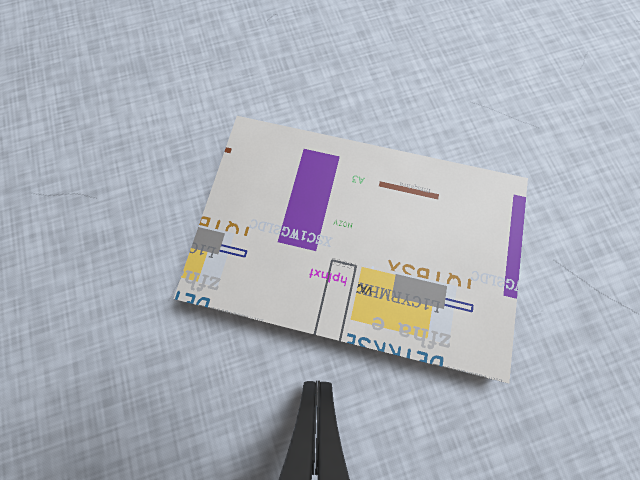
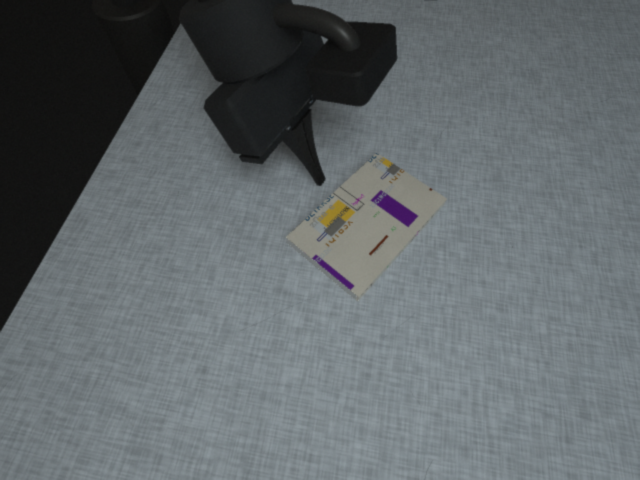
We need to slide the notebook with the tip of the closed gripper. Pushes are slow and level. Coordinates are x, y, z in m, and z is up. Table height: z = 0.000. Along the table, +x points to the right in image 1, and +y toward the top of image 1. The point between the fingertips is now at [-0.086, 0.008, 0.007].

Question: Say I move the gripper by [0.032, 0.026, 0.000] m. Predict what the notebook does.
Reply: It slides, and turns counterclockwise by about 15° (seen from above).
